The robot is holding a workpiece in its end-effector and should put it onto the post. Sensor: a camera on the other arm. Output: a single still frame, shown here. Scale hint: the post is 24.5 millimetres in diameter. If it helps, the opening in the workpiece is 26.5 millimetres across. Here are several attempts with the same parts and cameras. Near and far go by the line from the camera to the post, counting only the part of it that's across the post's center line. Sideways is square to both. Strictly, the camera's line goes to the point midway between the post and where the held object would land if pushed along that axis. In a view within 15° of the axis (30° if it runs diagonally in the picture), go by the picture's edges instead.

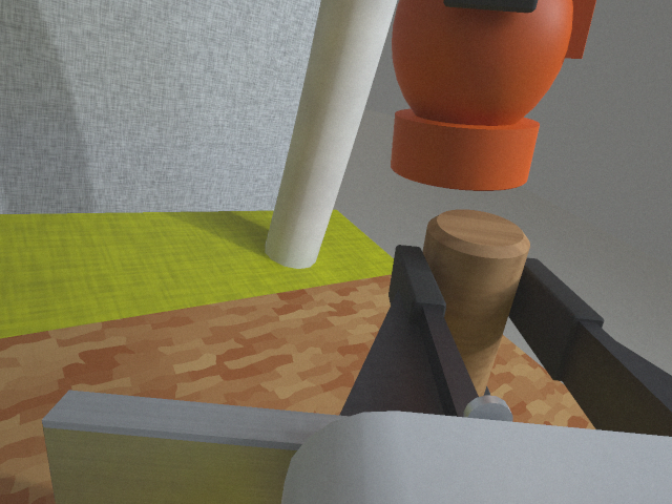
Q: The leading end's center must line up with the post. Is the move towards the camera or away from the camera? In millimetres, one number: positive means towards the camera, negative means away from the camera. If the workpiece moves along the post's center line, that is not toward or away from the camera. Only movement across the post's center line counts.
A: 9
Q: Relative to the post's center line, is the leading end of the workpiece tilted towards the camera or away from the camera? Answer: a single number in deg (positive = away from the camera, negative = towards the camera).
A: -2.5
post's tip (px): (479, 226)
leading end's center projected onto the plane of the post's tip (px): (449, 206)

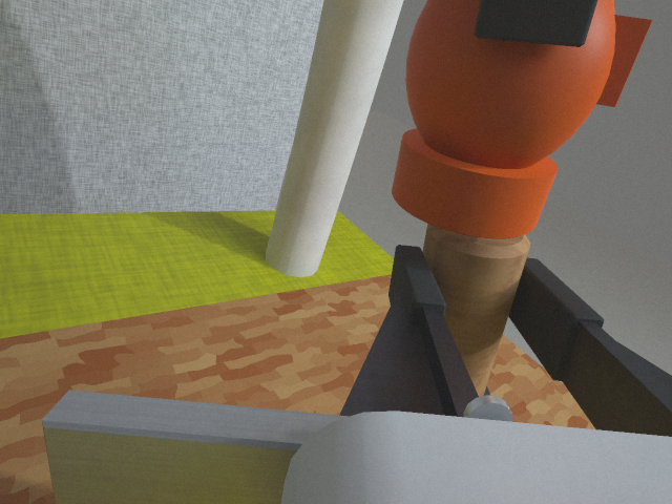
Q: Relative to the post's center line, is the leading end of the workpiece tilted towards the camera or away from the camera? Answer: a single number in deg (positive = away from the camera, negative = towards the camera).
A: 1.0
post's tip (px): (479, 226)
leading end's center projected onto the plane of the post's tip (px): (457, 224)

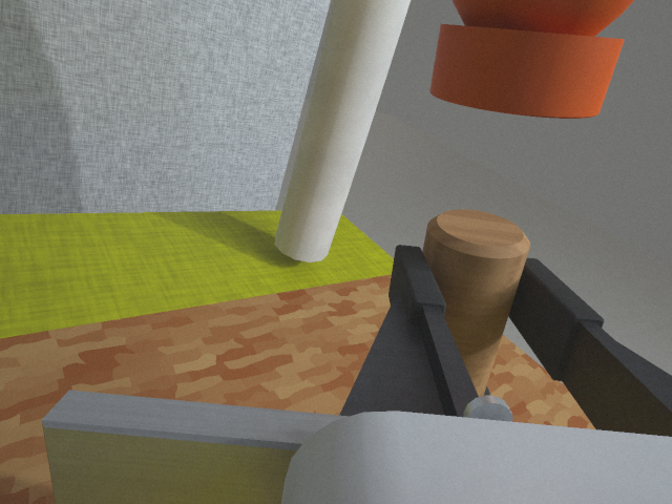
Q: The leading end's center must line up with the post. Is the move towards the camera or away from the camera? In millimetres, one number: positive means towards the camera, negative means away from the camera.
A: 0
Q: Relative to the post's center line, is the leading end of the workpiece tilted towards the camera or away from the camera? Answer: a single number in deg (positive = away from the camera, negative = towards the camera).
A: 0.0
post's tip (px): (479, 226)
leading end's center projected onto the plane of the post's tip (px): (479, 226)

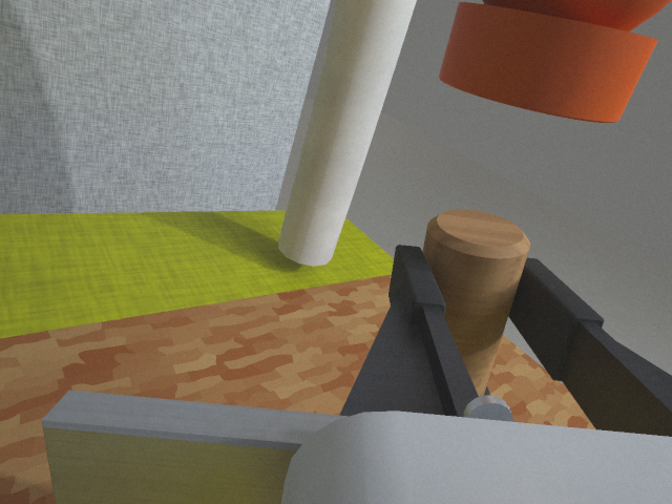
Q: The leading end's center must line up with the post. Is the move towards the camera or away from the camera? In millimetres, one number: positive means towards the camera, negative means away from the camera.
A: -7
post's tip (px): (479, 226)
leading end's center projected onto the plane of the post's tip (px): (486, 240)

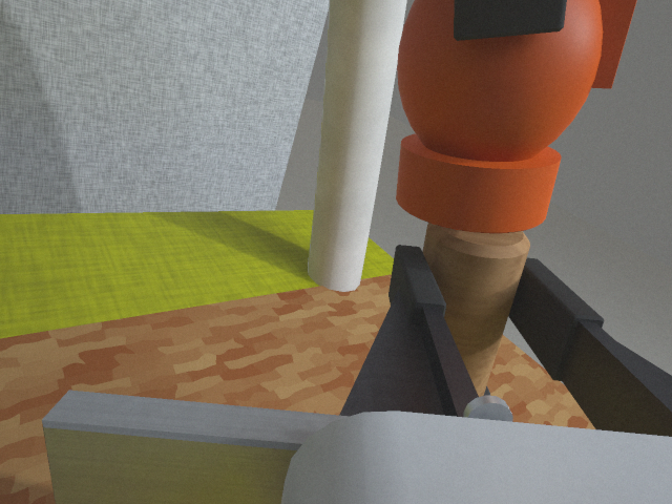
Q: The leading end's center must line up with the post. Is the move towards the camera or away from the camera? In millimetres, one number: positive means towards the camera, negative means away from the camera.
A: -2
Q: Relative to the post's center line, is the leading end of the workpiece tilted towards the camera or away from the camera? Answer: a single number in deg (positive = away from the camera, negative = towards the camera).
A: -0.5
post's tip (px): (479, 226)
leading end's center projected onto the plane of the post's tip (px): (463, 226)

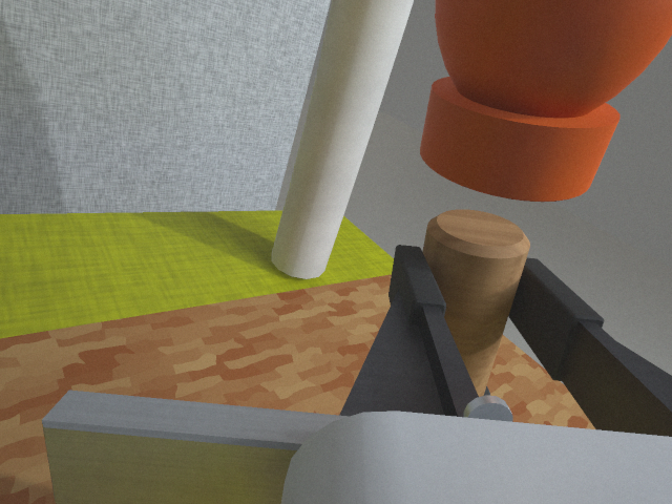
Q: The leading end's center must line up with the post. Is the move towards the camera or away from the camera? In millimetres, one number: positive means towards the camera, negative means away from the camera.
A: -8
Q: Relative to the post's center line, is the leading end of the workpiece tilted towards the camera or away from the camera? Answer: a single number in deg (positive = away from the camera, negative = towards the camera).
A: 5.9
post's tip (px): (479, 226)
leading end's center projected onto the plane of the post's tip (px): (481, 241)

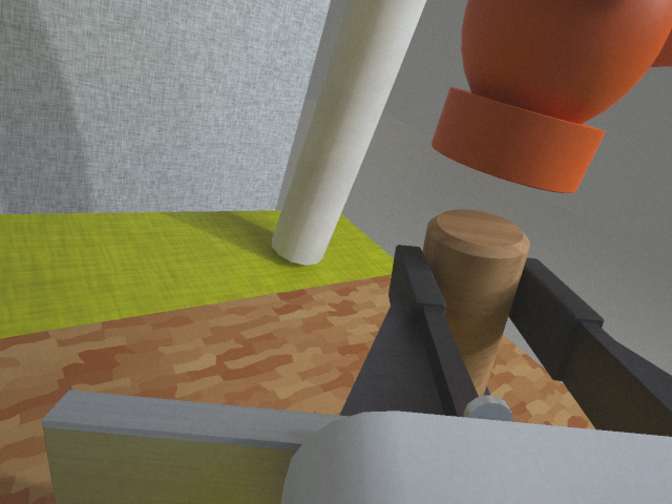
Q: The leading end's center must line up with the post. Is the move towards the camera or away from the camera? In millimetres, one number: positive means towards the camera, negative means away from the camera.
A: 4
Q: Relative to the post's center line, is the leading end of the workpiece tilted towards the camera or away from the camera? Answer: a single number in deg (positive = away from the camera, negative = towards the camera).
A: -6.5
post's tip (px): (479, 226)
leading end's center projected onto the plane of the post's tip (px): (486, 221)

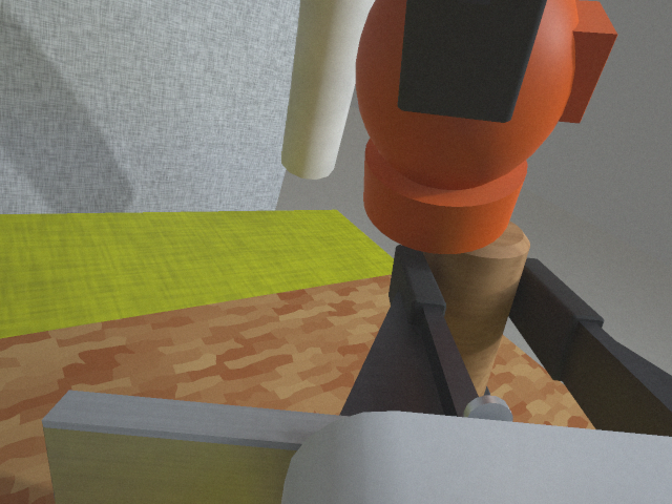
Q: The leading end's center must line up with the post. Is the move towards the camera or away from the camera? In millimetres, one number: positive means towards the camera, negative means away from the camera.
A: -4
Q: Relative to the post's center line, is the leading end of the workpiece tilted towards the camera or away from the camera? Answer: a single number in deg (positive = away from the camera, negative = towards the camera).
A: 19.0
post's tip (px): (479, 226)
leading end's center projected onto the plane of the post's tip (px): (431, 223)
